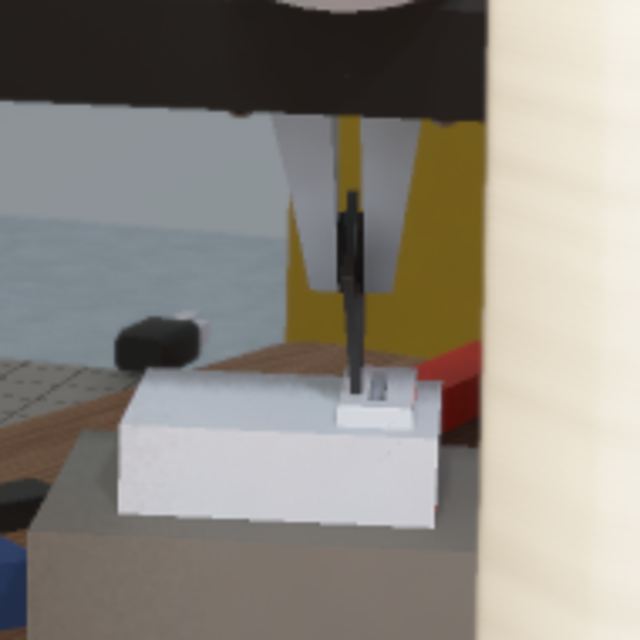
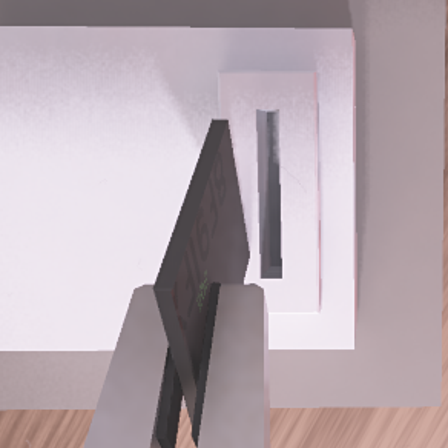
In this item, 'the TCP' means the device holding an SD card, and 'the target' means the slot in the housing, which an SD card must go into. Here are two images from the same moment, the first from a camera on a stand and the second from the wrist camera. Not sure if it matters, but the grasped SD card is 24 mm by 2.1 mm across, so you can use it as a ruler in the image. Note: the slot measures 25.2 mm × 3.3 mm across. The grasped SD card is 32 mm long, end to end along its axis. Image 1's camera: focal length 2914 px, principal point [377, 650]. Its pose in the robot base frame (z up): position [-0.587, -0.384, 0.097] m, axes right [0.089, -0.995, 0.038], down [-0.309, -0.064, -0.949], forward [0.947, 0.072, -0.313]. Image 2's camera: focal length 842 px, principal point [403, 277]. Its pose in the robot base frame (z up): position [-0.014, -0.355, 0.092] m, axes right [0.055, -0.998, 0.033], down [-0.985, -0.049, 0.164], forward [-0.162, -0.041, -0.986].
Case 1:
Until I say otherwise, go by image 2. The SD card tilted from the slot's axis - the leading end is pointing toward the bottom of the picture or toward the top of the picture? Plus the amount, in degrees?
34° up
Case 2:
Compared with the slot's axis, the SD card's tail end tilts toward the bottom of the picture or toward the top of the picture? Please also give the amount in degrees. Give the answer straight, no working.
34° down
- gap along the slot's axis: 6.8 mm
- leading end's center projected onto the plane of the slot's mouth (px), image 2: [240, 188]
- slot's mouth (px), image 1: [378, 386]
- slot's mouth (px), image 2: [269, 195]
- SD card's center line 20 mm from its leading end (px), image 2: [204, 290]
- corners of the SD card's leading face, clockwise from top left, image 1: [355, 306], [366, 306], [361, 395], [350, 395]
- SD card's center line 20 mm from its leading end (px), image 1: [353, 278]
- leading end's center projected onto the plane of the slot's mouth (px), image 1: [357, 384]
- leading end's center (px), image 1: [358, 350]
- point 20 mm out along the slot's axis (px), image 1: [382, 286]
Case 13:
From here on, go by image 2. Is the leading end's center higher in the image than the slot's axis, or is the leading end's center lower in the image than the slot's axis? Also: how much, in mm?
1.1 mm higher
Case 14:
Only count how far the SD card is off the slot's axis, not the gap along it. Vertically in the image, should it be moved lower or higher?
Lower
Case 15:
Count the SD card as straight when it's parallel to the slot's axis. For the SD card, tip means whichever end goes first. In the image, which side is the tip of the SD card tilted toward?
Right
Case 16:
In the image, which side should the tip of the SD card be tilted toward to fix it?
Left
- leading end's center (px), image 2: [232, 190]
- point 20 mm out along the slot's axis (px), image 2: [249, 206]
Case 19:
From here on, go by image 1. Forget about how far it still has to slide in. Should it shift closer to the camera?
Yes
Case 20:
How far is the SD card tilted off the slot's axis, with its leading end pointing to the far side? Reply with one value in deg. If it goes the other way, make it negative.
+34
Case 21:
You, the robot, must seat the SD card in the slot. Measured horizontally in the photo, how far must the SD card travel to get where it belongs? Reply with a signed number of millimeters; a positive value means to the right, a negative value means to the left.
+4.2 mm
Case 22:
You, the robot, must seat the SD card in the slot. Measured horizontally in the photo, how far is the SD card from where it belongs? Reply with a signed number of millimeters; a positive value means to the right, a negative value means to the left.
-4.2 mm
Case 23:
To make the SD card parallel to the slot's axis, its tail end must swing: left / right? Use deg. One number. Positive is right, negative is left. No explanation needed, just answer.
+4
